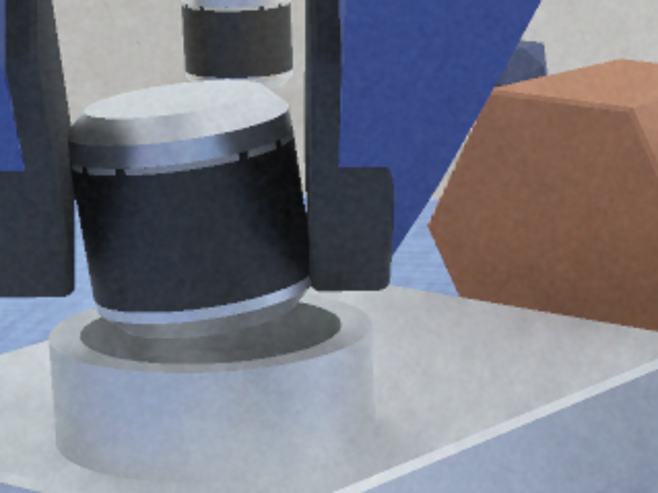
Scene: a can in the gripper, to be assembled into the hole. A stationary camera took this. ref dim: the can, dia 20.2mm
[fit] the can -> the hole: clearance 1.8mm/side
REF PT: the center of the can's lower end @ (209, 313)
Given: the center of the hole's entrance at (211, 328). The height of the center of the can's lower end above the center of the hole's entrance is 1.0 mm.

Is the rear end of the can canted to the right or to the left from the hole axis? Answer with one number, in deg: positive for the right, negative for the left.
-6.0
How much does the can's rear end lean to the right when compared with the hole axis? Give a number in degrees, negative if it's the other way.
-6.0
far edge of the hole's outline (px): (209, 296)
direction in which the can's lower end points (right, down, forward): [0.10, 0.95, 0.30]
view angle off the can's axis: 75.9°
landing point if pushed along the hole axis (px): (210, 323)
